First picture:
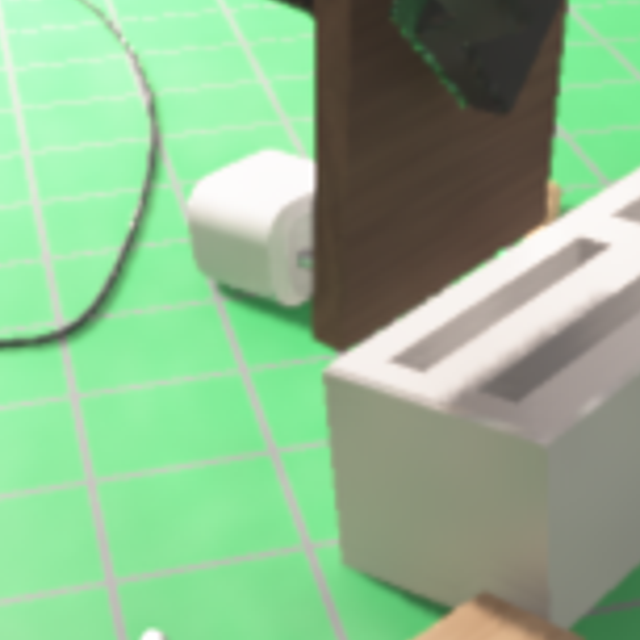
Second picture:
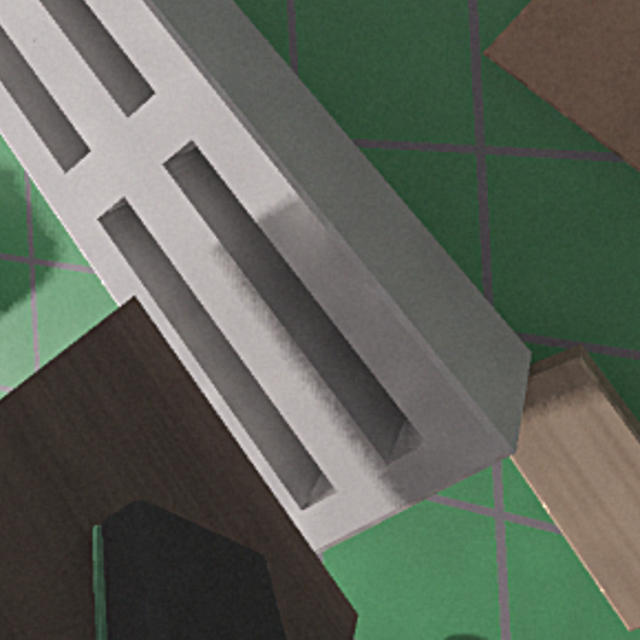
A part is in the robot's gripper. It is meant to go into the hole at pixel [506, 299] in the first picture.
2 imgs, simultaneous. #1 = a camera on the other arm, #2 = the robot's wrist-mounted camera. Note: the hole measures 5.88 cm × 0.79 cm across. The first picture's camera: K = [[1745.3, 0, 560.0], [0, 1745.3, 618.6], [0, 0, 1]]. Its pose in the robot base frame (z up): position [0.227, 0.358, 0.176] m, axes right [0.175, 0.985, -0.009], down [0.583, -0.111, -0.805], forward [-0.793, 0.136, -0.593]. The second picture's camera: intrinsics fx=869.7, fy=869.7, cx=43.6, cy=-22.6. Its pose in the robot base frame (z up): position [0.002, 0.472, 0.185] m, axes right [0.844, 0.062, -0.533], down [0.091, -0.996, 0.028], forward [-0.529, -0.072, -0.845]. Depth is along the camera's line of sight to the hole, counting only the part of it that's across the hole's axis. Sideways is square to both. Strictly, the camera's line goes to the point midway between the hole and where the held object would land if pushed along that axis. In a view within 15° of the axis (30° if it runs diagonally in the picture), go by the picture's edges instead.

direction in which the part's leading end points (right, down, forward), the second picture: [0.44, 0.05, 0.90]
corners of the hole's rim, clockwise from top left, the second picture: x=96, y=219, x=124, y=196, x=337, y=491, x=301, y=511
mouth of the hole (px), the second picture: x=208, y=345
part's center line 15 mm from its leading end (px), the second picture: x=200, y=495
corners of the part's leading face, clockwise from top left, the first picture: x=311, y=341, x=517, y=213, x=546, y=225, x=343, y=355
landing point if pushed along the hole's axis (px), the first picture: x=438, y=325
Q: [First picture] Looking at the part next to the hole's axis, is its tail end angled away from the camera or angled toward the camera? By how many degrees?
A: 4.9 degrees toward
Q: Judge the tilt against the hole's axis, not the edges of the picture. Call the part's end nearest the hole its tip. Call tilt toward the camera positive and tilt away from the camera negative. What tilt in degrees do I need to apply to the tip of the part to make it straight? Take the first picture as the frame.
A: +4.9°
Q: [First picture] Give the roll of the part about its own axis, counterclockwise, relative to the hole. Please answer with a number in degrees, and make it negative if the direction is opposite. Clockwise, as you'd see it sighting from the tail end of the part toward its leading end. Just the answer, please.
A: 0.0
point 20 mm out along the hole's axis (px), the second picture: x=161, y=393
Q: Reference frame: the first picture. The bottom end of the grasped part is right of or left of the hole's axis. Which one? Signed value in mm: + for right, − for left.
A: -12.0
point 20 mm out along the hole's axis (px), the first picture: x=503, y=190
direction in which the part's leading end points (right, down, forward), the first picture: [-0.10, 0.75, 0.65]
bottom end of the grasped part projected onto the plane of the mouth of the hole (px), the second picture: x=242, y=429
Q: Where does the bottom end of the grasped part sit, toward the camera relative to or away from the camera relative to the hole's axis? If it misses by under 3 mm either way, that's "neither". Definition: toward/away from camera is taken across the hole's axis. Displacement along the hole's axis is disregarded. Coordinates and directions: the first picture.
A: toward
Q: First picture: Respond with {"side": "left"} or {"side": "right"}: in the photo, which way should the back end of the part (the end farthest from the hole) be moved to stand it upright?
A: {"side": "left"}
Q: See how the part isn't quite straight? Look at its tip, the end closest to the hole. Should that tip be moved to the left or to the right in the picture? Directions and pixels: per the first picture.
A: Right
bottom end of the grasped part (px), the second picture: x=225, y=453
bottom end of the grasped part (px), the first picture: x=436, y=279
